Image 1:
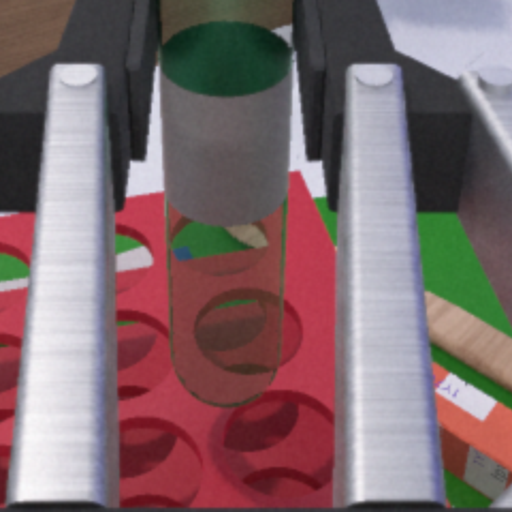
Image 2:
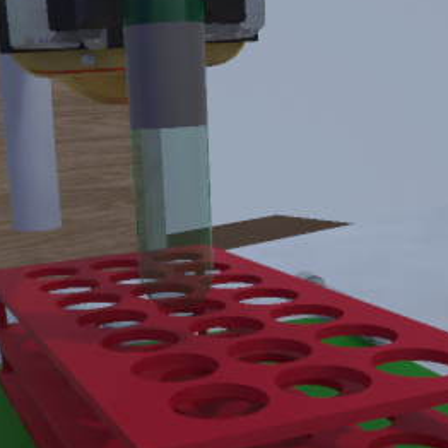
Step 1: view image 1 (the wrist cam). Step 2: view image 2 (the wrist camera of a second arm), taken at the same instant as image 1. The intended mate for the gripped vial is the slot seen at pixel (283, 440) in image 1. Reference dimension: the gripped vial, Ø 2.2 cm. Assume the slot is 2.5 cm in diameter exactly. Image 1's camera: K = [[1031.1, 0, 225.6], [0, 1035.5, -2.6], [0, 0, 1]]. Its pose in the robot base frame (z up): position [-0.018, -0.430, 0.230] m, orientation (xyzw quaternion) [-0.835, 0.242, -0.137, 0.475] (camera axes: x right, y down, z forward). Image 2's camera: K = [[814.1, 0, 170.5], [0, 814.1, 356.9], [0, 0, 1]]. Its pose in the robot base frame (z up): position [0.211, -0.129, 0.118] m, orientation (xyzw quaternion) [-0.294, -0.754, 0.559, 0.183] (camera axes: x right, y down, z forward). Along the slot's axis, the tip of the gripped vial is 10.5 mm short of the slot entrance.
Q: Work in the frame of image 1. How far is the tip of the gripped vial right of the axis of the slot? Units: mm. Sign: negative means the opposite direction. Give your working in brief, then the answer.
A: Bottom at (226, 384), slot at (283, 440)
Gap along the axis ≈ 10.5 mm
Pushed straight in, it lands at (226, 418)
Its miss has a component of 58.2 px left
Scale that way ≈ 4.87 px/mm
Offset = 58.2 / 4.87 = 12.0 mm
Answer: -12.0
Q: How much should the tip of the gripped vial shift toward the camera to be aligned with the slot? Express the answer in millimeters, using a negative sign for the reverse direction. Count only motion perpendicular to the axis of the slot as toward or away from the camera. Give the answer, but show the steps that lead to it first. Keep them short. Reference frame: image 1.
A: Image 1: bottom at (226, 384), slot at (283, 440)
Image 2: bottom at (178, 308), slot at (140, 340)
Let g be the gap along the axis, d the offset away from image 1's camera, and s the offset to the right in image 1
s ≈ -12.0 mm
In image 1 it looks 9.6 mm out along the axis: 0.59 g + 0.81 d + 0.04 s = 9.6
In image 2 it looks 8.9 mm out along the axis: 0.96 g - 0.29 d - 0.01 s = 8.9
Solving: g = 10.6 mm, d = 4.7 mm
Answer: 4.7
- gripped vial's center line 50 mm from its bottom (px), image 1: (226, 196)
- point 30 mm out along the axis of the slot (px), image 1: (288, 338)
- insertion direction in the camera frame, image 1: [0.00, 0.86, 0.51]
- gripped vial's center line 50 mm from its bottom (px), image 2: (169, 138)
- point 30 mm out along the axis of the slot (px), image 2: (133, 244)
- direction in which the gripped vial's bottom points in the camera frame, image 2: [0.05, 0.95, 0.31]
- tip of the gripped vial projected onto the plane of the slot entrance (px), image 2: (180, 341)
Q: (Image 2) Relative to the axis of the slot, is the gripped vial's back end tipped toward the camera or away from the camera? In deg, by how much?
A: 0 degrees
